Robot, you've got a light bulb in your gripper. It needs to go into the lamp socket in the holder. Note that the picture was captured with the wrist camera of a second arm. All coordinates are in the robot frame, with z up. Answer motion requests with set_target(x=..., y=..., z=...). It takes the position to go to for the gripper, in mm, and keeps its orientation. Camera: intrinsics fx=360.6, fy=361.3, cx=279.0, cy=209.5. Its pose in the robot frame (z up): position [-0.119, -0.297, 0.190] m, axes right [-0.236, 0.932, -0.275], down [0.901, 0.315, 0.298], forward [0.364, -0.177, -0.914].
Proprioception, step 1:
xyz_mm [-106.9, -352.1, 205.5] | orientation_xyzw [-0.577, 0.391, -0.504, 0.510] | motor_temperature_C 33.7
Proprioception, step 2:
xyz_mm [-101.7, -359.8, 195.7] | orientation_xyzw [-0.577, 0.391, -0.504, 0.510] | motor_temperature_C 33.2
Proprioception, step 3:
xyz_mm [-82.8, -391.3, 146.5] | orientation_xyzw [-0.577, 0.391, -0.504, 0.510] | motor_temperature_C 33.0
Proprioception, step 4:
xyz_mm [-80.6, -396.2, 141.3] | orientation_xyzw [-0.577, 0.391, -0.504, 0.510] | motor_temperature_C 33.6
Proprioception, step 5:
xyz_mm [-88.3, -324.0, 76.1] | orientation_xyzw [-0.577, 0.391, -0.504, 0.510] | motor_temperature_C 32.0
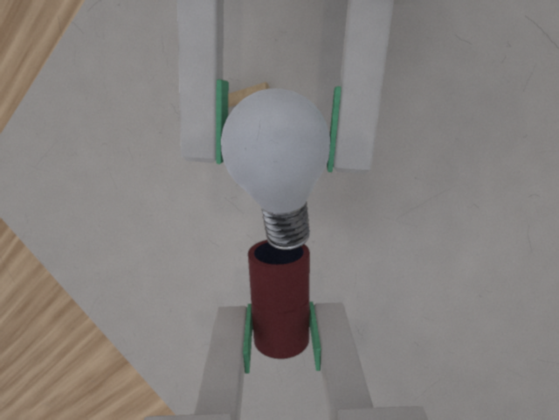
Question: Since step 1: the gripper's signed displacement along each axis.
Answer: [18.6, 28.1, -129.4]
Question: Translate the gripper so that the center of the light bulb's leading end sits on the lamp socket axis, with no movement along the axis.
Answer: set_target(x=-87.3, y=-325.5, z=83.8)
